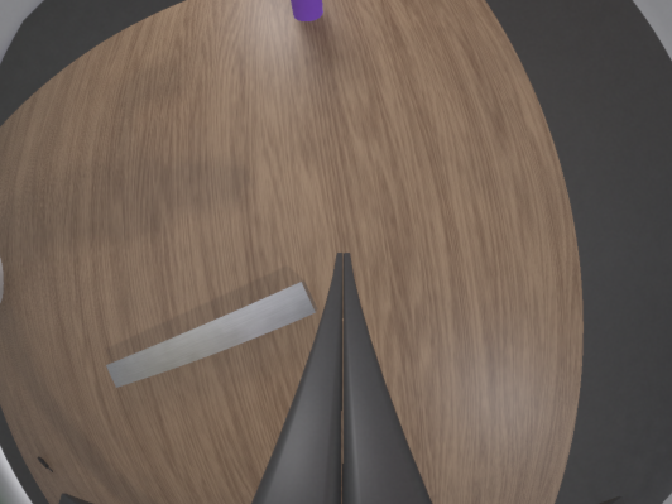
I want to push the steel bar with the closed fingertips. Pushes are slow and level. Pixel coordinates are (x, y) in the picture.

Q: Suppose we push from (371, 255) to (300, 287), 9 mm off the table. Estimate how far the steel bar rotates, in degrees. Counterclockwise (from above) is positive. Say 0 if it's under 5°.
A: 0
